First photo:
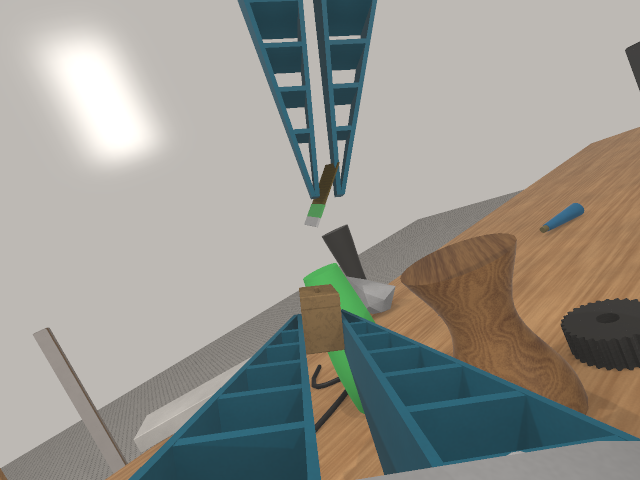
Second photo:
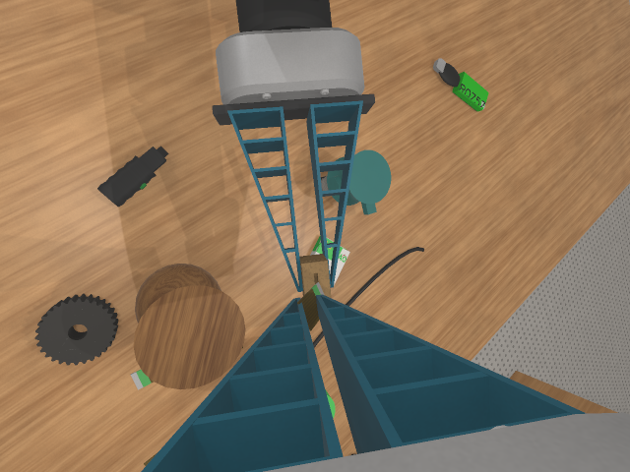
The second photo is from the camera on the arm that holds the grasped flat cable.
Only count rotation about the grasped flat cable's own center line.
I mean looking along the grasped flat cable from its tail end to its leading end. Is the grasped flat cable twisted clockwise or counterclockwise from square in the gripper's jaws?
Counterclockwise
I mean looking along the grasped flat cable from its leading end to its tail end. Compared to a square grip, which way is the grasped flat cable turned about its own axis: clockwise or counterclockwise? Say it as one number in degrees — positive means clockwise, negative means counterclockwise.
19
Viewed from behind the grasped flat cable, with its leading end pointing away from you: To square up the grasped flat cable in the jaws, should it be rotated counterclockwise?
No
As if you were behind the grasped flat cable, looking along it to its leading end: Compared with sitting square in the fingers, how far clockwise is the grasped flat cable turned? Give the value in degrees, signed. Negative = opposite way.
-19
